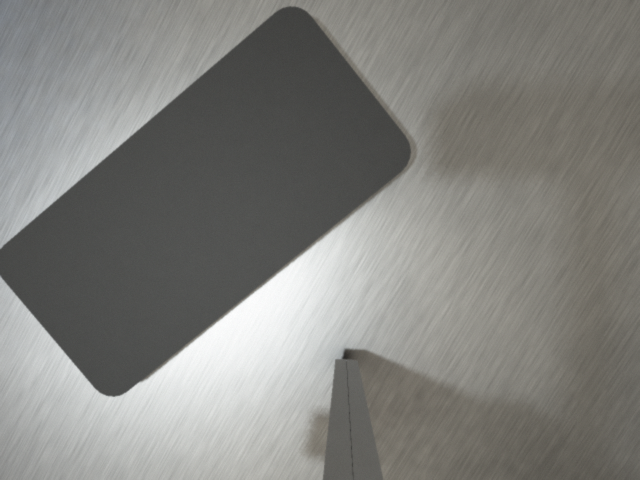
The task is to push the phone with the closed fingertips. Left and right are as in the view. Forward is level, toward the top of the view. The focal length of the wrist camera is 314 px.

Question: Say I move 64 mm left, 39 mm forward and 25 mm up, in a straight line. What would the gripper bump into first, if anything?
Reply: Nothing

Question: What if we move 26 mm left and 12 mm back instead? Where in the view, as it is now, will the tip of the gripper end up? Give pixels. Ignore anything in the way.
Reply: (281, 395)

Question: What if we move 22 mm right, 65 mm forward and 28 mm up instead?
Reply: (425, 199)

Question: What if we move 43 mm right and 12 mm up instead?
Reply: (465, 383)

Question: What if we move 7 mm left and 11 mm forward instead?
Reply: (328, 341)
